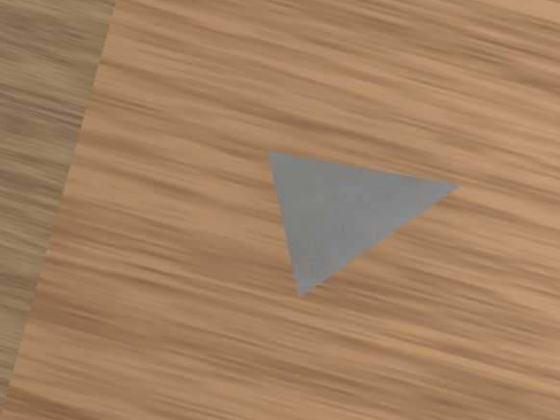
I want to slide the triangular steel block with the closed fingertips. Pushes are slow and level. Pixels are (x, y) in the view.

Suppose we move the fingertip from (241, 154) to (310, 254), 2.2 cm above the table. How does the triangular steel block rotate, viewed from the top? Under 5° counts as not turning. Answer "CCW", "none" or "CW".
CCW
